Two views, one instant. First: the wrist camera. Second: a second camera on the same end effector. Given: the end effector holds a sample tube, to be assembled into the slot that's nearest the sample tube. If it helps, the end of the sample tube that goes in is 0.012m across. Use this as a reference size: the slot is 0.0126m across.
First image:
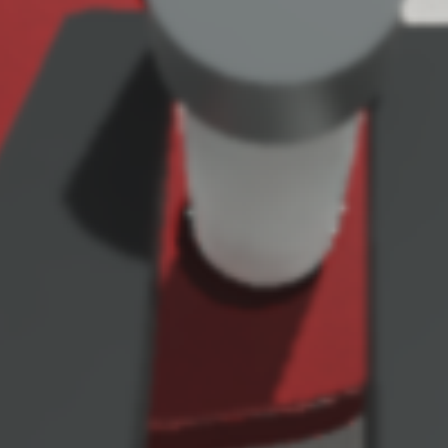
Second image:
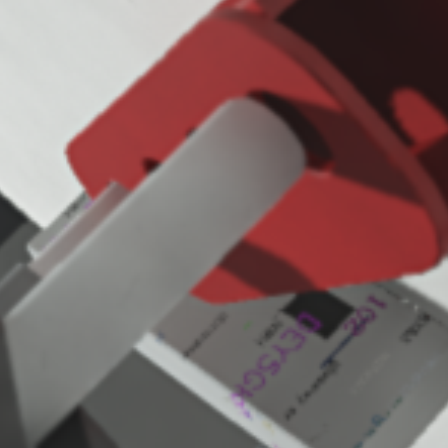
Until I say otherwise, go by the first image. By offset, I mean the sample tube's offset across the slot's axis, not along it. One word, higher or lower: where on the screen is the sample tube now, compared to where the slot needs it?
higher
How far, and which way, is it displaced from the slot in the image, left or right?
1.2 mm right
